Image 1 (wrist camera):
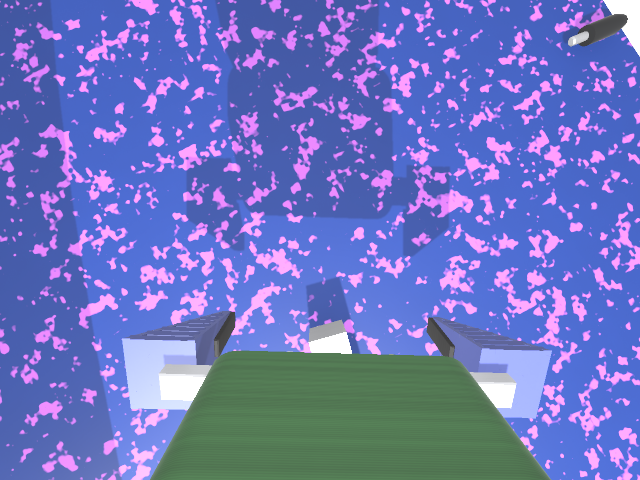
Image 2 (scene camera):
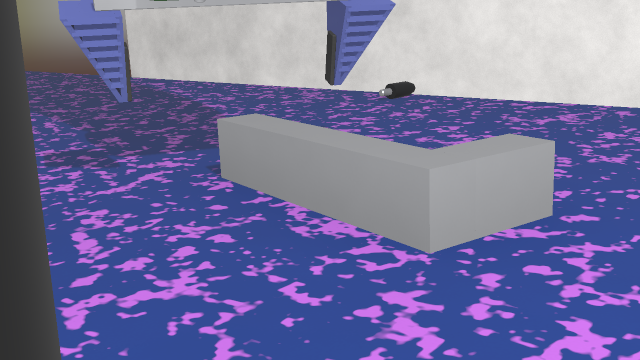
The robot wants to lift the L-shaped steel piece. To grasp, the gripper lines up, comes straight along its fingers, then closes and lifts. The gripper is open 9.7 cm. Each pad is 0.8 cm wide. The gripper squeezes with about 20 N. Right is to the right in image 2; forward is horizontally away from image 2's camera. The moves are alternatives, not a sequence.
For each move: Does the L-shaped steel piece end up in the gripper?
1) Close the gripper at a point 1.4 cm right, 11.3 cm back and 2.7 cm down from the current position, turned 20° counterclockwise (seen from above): No
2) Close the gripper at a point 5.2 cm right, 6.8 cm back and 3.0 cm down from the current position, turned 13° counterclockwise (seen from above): Yes
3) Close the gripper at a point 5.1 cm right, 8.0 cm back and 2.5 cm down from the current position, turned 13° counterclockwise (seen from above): Yes
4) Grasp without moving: No
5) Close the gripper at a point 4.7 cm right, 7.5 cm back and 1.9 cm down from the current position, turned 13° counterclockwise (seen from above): Yes
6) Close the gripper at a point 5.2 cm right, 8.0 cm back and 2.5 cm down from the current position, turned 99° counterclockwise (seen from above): No
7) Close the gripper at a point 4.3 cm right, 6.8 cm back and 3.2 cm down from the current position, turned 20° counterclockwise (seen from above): Yes
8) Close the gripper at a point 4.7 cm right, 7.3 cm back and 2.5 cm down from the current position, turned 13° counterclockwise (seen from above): Yes
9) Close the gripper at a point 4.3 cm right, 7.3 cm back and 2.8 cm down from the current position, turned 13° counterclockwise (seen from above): Yes
